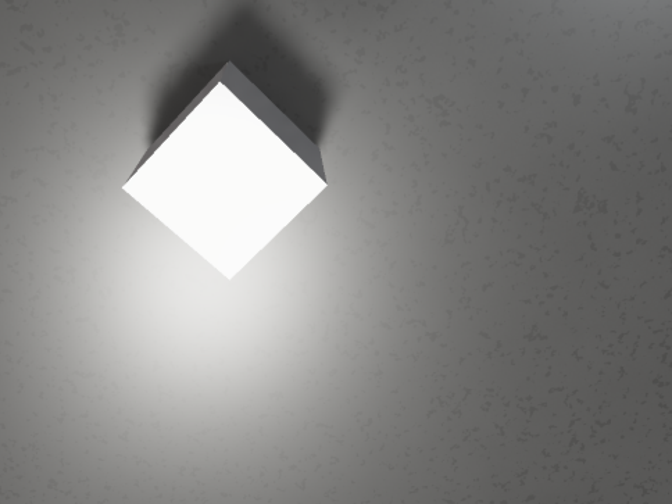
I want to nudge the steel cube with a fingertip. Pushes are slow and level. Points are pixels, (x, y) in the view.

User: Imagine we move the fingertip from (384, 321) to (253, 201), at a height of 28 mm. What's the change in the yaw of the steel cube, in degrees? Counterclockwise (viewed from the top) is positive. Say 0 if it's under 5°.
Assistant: 0
